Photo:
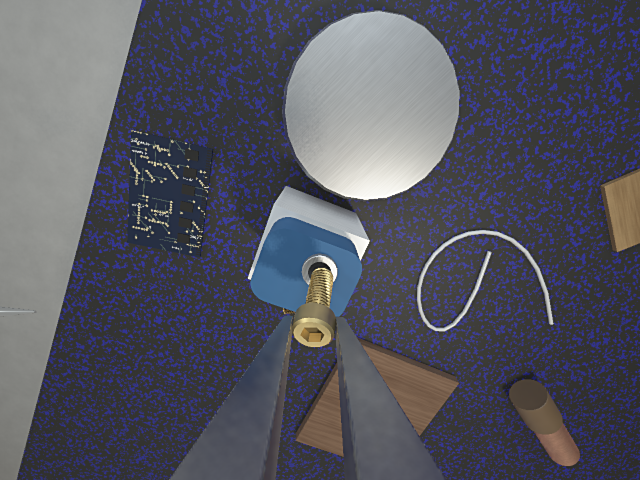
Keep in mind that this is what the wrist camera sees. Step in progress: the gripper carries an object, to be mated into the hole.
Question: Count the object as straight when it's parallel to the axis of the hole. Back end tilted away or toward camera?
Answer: away
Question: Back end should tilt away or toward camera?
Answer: toward
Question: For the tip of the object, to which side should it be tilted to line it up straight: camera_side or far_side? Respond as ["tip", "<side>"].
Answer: ["tip", "far_side"]
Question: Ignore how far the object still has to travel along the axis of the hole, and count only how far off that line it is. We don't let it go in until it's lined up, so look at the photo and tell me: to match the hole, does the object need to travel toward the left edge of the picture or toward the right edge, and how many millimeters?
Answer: Toward the left edge, 1 mm
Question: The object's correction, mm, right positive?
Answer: -1 mm
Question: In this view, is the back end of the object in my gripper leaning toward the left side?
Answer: Yes
